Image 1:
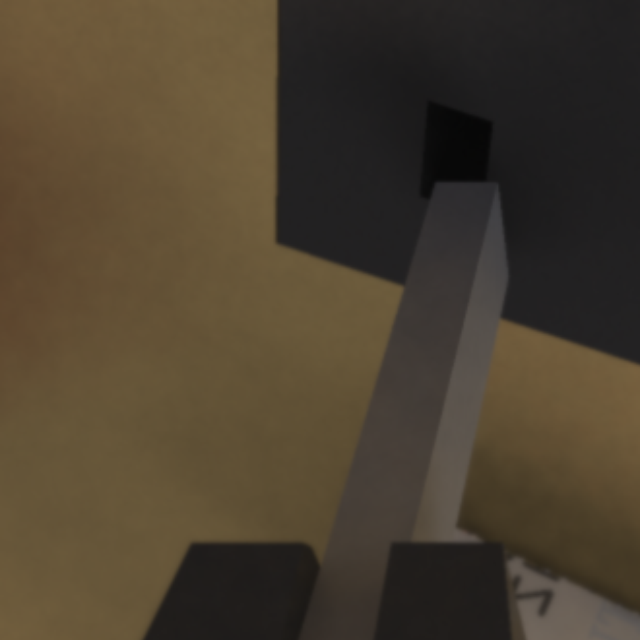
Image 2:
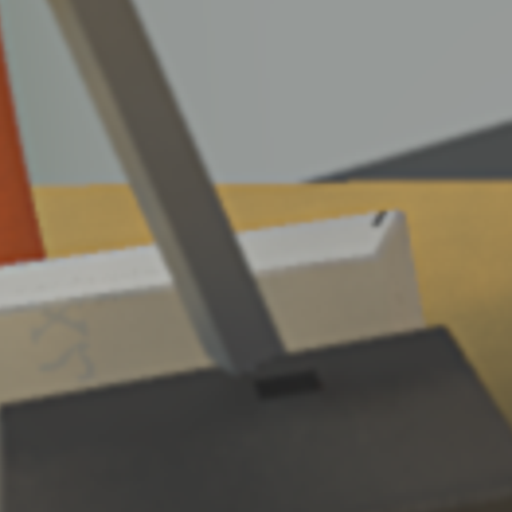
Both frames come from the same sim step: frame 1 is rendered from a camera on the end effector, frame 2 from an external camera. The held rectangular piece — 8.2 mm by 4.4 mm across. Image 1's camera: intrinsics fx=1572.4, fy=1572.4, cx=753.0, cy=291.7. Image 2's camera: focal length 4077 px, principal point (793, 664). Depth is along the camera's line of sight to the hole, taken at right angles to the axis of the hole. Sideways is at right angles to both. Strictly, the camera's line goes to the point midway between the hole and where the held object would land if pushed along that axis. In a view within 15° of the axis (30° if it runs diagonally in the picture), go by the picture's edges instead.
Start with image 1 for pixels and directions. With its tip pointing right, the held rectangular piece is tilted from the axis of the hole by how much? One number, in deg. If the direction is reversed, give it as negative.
-10.3
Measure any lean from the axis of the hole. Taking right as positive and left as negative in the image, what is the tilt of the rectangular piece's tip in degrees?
-10.3°
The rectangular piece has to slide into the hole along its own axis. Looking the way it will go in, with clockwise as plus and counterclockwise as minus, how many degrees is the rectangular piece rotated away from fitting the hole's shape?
-12.6°
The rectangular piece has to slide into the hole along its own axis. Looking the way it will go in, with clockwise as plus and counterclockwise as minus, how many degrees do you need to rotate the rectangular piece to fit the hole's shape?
+12.6°
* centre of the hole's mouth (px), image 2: (288, 384)
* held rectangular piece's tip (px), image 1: (473, 229)
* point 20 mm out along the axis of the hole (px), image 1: (330, 338)
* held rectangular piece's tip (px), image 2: (247, 356)
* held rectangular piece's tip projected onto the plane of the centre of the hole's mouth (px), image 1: (483, 213)
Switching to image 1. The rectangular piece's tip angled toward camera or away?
away
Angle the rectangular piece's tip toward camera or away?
toward
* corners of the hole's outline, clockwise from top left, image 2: (253, 380), (315, 369), (324, 389), (260, 401)
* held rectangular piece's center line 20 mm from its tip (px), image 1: (426, 413)
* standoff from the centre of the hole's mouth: 2.0 mm
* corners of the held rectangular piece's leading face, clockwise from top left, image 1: (436, 181), (498, 181), (508, 276), (449, 276)
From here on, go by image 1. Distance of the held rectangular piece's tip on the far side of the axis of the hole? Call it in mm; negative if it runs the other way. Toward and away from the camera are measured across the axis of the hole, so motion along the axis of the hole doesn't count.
2.8
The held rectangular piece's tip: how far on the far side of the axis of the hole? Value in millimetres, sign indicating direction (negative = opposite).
2.8
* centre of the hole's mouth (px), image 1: (455, 160)
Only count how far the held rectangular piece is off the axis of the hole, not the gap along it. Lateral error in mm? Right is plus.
3.8 mm
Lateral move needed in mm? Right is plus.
-3.8 mm
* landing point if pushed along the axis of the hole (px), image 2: (252, 381)
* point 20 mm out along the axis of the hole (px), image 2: (240, 125)
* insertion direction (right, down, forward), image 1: [0.24, -0.61, 0.75]
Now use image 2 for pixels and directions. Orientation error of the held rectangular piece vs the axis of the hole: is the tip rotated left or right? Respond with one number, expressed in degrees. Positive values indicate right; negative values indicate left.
12.9
